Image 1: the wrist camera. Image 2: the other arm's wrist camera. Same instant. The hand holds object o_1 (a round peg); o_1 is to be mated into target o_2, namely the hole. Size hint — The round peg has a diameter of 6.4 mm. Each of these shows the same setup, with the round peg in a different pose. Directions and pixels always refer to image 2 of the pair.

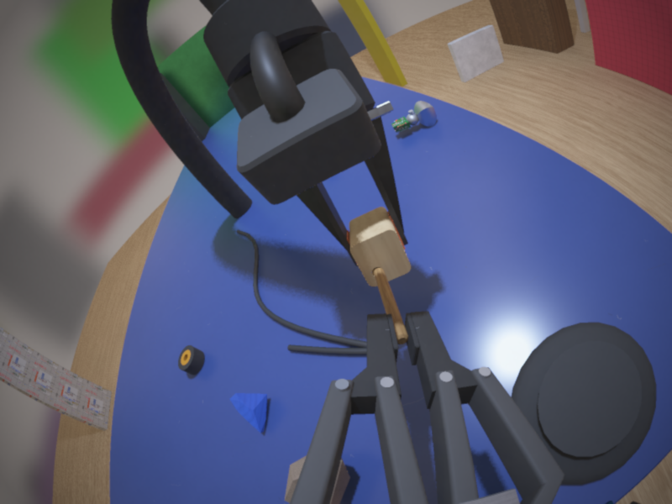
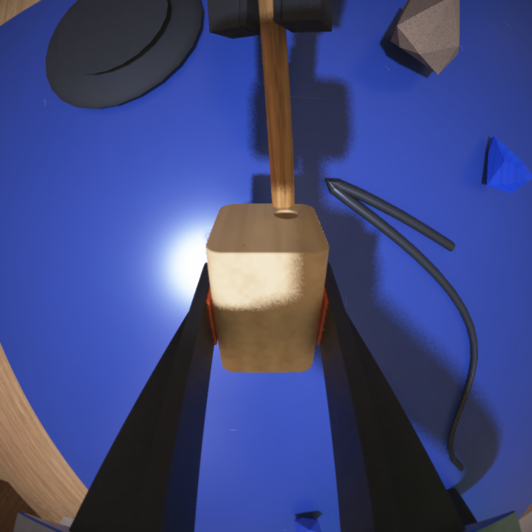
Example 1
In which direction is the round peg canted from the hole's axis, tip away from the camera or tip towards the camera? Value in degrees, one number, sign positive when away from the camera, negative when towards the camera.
-1
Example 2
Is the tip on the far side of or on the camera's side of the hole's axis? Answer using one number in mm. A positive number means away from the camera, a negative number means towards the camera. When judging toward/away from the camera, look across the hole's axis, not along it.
-1.7
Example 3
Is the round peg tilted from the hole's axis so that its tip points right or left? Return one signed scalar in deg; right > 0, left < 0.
+4
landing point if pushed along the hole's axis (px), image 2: (283, 216)

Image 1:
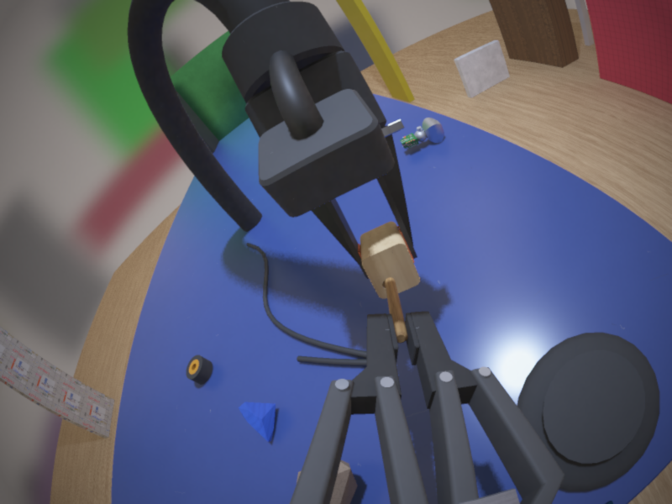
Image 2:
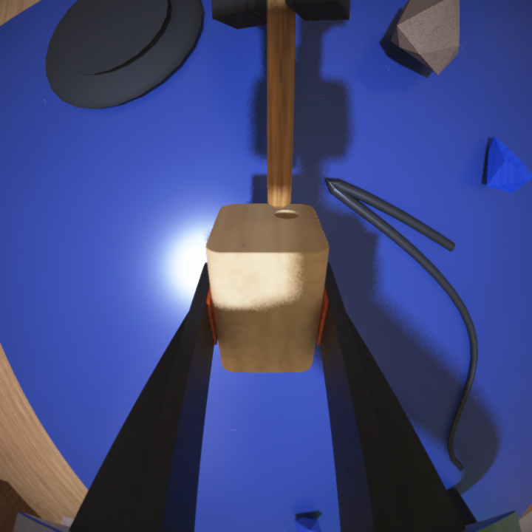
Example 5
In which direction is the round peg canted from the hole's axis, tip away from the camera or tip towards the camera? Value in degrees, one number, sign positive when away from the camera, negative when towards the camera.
+6
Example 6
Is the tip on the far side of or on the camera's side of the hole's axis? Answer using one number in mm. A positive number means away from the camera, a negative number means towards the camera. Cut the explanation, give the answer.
-4.0
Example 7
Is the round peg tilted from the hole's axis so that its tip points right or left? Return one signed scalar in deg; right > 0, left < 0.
0
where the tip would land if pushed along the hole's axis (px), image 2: (278, 219)

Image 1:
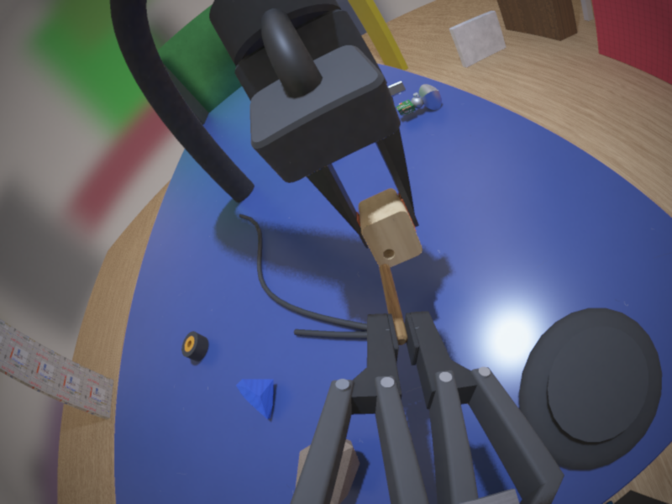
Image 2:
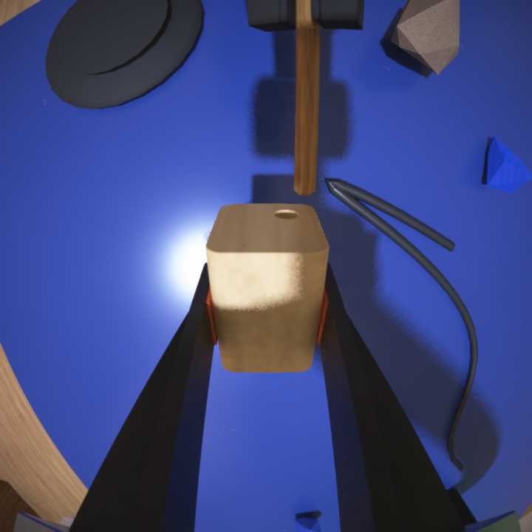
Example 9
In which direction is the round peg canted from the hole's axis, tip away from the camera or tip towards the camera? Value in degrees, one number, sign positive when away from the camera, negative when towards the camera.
0
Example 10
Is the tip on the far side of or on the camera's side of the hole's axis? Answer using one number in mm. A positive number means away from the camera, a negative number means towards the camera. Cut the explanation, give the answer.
+4.7
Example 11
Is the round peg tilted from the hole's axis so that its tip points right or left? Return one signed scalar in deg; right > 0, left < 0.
0
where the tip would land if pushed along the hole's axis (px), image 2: (303, 209)

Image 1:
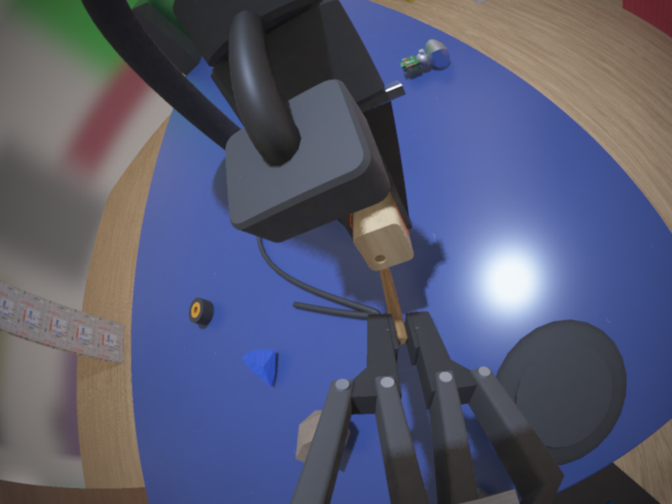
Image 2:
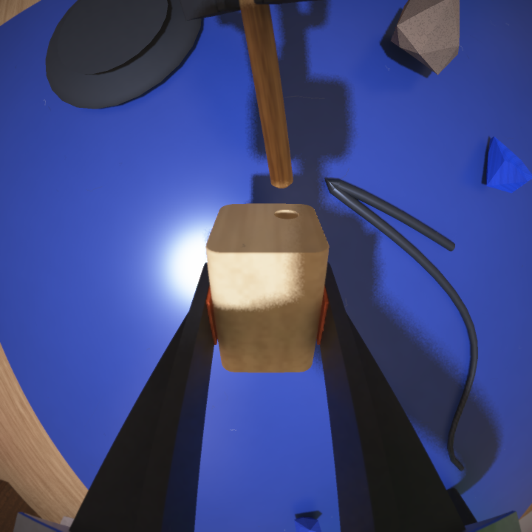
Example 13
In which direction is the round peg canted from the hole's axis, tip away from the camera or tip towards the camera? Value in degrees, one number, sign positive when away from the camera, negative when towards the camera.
+16
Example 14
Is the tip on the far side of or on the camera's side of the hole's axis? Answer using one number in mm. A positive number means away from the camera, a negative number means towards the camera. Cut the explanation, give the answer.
+2.5
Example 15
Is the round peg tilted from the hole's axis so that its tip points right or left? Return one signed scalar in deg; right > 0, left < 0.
+7
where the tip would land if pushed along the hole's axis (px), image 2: (281, 211)

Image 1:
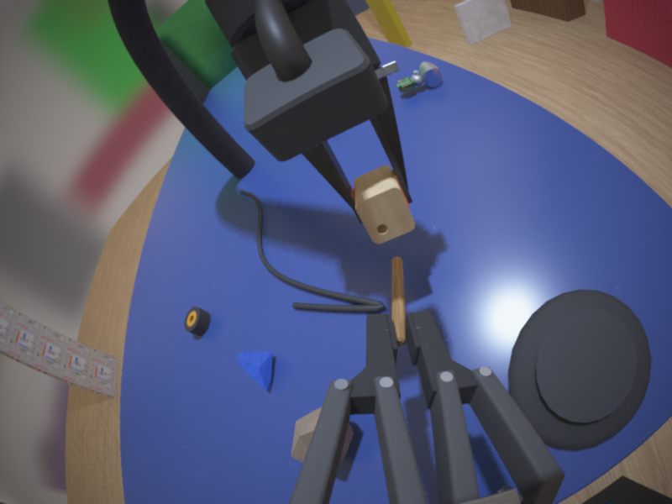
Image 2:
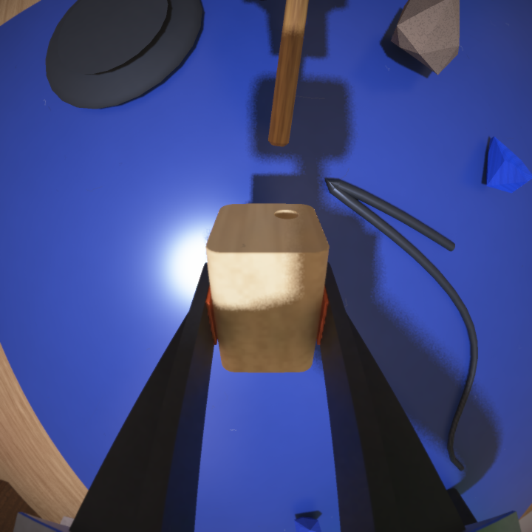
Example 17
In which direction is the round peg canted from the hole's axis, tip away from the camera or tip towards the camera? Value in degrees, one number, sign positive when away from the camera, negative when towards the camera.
+1
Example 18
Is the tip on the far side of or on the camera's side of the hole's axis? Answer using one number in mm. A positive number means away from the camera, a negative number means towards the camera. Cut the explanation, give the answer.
+12.2
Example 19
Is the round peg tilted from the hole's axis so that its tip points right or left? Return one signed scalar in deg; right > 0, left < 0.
-7
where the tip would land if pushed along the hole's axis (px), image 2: (277, 200)

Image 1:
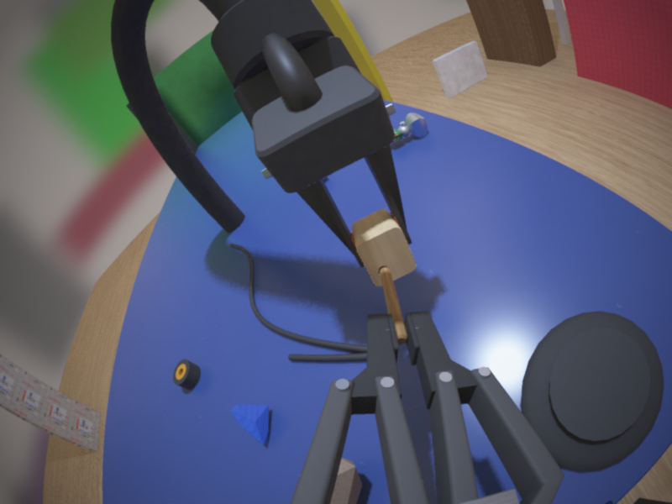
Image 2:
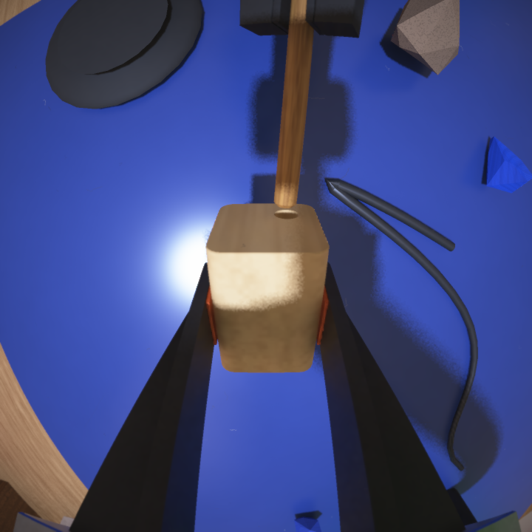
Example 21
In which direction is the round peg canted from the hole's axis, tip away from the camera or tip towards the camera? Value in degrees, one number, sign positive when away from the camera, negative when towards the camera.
-2
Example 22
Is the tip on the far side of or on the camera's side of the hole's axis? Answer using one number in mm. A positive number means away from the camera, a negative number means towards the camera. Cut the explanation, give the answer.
-1.5
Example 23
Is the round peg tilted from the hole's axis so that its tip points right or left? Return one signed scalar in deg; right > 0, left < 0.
-4
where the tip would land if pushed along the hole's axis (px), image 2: (284, 216)
